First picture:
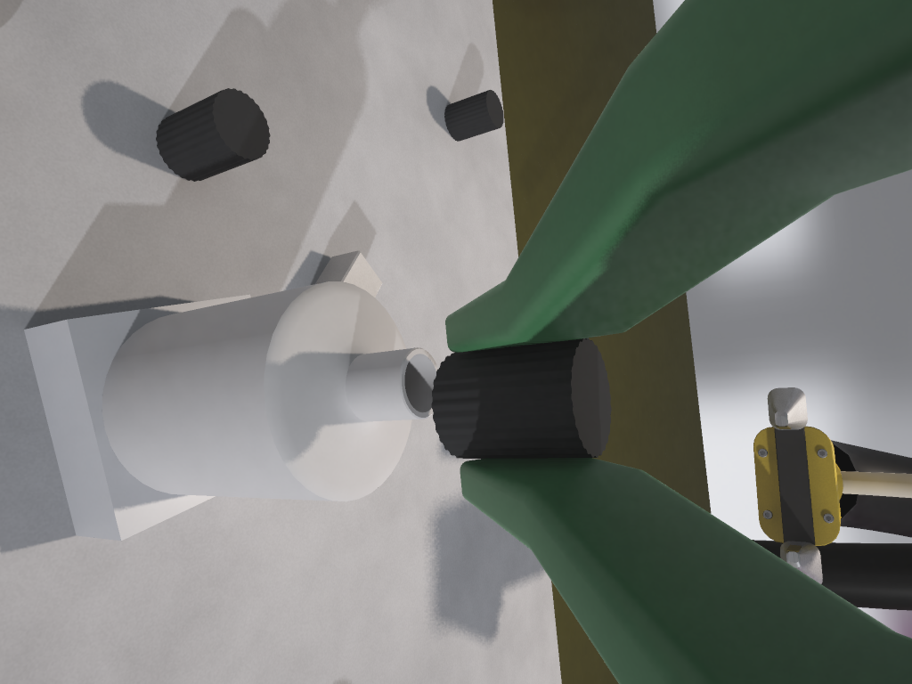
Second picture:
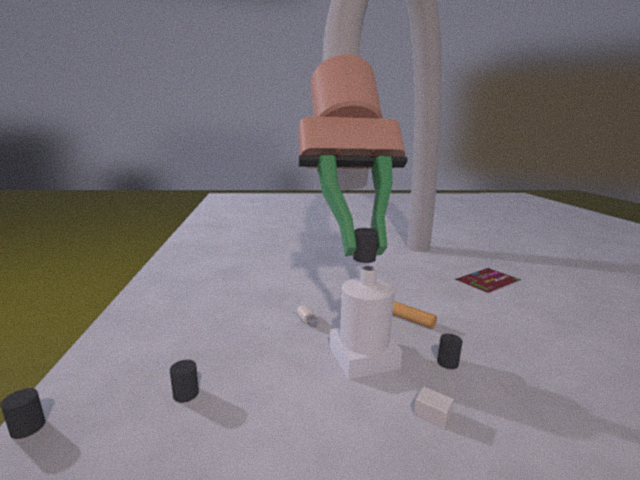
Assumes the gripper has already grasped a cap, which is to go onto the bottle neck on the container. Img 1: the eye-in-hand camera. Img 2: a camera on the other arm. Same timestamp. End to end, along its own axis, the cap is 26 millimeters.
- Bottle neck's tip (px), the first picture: (422, 383)
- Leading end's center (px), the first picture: (460, 405)
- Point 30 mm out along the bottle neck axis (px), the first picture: (564, 371)
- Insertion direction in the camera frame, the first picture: [-0.85, 0.10, 0.51]
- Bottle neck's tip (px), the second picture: (369, 268)
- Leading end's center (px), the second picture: (364, 259)
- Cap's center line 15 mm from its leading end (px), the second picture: (365, 242)
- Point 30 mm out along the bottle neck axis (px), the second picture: (371, 236)
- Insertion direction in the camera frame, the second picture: [-0.03, 0.95, 0.30]
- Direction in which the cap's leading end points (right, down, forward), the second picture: [-0.03, 0.95, 0.30]
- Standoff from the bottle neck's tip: 9 mm
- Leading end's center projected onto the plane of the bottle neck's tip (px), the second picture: (363, 268)
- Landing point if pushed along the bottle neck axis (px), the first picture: (422, 407)

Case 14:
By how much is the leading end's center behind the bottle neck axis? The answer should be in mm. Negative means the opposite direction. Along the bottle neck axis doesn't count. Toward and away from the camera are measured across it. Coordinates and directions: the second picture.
-1

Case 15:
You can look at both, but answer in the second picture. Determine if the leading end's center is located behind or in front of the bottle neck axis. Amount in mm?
In front, 1 mm

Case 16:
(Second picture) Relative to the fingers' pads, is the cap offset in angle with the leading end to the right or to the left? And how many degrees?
0°

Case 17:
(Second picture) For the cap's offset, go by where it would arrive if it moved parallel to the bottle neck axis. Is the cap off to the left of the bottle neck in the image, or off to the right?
It's off to the left.

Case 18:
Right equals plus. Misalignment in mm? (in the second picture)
-5 mm

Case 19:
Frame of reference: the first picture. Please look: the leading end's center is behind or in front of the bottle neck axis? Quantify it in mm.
0 mm
